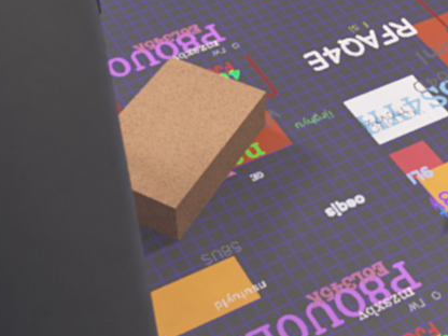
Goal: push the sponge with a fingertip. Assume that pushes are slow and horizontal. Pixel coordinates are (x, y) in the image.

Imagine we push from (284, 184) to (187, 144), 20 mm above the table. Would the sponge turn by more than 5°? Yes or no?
No
